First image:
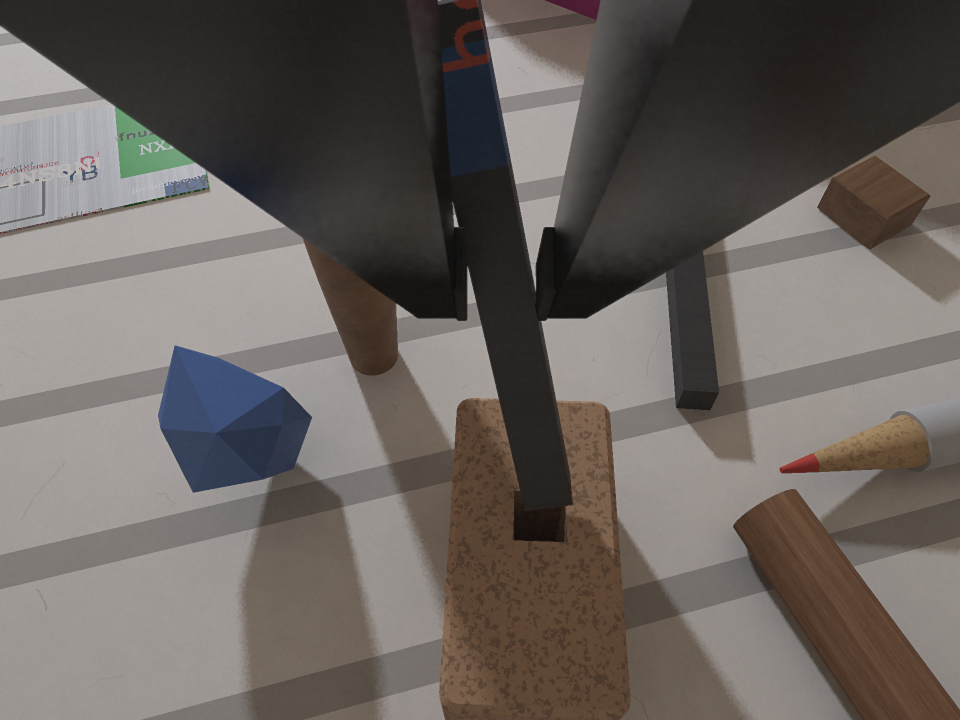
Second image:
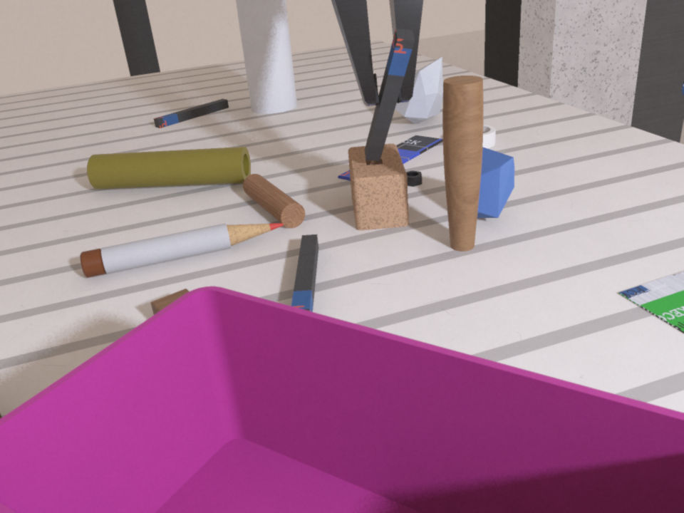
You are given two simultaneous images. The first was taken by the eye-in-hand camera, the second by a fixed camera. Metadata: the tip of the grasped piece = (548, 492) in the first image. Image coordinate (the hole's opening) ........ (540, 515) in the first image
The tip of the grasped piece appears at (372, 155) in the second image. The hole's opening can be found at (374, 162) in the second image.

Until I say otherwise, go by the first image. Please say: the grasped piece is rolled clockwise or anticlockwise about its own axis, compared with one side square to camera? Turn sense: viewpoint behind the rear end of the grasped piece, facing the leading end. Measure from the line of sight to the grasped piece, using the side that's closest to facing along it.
clockwise

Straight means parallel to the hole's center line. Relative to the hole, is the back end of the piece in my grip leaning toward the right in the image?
No

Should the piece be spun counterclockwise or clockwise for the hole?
Clockwise

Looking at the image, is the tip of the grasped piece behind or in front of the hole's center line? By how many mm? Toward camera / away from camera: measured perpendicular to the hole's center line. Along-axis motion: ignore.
3 mm behind

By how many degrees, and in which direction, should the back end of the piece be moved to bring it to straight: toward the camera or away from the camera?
24°, toward the camera

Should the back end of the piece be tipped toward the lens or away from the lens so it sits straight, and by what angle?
Toward the lens, 24°
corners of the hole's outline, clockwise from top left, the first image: (514, 490), (565, 492), (567, 542), (513, 540)
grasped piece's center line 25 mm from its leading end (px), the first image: (524, 381)
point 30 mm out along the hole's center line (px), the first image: (552, 442)
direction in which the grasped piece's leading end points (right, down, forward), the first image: [0.21, 0.85, 0.48]
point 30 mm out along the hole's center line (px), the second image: (371, 114)
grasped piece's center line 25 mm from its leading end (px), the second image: (380, 124)
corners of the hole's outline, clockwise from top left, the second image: (365, 160), (381, 158), (383, 164), (366, 165)
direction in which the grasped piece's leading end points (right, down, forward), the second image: [-0.16, 0.60, 0.78]
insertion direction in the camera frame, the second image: [0.08, 0.88, 0.46]
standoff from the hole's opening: 5 mm
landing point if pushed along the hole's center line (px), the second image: (372, 163)
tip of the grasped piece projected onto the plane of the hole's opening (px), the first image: (546, 503)
